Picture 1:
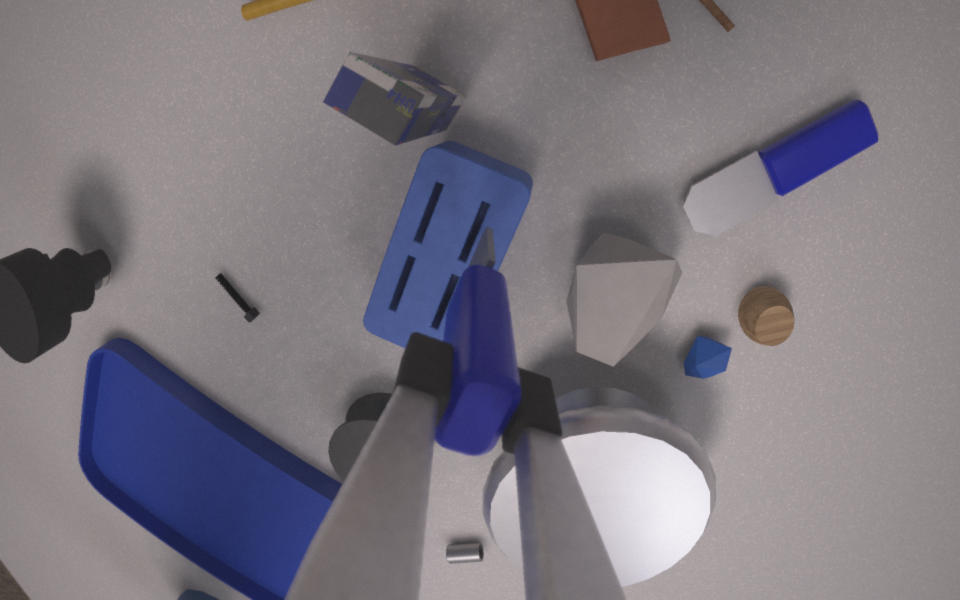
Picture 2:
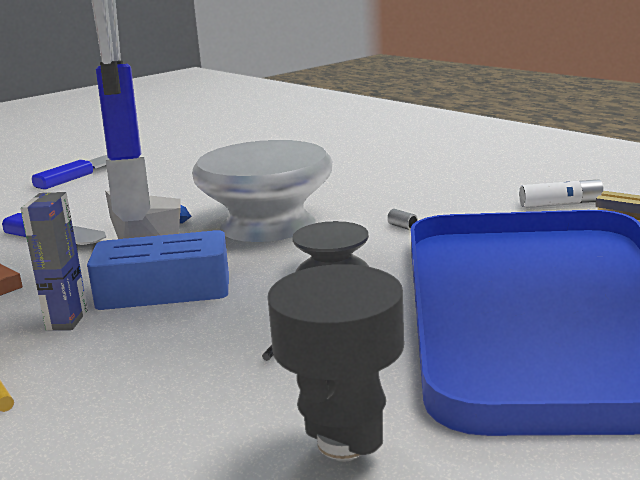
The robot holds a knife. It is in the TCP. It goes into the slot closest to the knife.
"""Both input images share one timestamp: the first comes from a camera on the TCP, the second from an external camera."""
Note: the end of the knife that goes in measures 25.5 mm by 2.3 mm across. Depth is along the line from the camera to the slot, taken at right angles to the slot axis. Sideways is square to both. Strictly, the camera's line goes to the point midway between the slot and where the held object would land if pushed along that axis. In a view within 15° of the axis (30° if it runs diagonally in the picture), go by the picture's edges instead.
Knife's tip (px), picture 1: (476, 251)
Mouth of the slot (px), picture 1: (473, 232)
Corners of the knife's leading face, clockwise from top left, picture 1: (481, 235), (484, 237), (471, 266), (468, 265)
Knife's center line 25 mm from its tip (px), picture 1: (476, 275)
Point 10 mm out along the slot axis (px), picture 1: (470, 238)
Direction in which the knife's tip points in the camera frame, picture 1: [0.00, -0.41, 0.91]
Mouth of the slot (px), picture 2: (132, 245)
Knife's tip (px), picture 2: (133, 220)
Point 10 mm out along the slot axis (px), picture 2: (130, 231)
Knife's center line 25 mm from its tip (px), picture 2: (128, 184)
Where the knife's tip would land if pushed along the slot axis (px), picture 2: (136, 242)
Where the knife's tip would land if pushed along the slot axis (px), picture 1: (481, 240)
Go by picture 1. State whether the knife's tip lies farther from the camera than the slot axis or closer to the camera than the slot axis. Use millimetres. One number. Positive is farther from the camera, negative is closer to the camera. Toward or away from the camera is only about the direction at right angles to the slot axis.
1
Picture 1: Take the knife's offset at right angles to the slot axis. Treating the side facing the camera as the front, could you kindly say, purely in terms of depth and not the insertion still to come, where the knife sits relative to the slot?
Behind it
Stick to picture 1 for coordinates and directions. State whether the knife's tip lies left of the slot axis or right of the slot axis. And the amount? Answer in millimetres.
4 mm right
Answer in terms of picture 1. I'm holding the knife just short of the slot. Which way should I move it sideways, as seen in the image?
Left.
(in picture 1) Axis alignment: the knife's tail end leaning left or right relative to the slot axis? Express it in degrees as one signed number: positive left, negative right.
-8
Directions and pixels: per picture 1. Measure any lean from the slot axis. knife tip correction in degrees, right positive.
8
